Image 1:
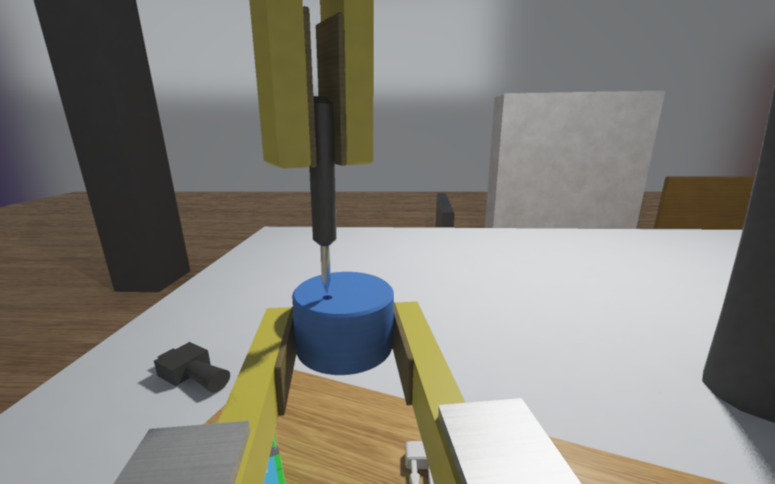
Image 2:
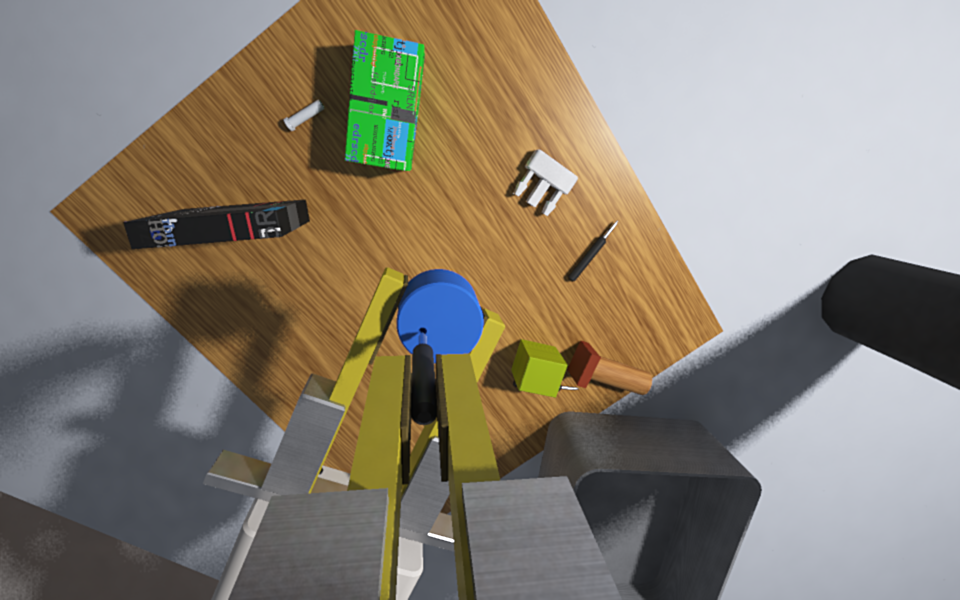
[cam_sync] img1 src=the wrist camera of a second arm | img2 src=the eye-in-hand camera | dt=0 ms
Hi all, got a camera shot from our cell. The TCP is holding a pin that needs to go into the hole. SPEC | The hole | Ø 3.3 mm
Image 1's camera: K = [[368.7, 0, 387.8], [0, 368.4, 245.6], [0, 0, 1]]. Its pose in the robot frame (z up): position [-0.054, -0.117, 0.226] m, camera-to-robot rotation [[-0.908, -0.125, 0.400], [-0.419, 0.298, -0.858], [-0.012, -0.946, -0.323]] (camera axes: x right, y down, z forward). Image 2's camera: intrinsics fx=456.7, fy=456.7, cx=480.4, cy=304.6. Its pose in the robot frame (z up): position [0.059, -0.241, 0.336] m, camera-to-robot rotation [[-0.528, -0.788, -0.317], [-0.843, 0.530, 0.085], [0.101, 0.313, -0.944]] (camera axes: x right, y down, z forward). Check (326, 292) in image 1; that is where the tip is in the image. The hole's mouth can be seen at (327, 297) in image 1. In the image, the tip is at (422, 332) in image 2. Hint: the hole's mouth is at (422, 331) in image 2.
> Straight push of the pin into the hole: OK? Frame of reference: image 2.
Yes. It's lined up and straight, so guide it straight in.
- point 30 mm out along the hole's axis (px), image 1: (323, 203)
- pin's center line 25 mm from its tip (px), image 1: (323, 214)
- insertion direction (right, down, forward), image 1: [-0.02, 0.95, 0.32]
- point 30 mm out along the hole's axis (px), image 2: (423, 367)
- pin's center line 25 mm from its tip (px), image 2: (423, 362)
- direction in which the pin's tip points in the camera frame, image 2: [-0.13, -0.33, 0.94]
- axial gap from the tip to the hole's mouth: 0.0016 m
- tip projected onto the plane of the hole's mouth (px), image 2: (422, 331)
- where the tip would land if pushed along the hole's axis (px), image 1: (326, 297)
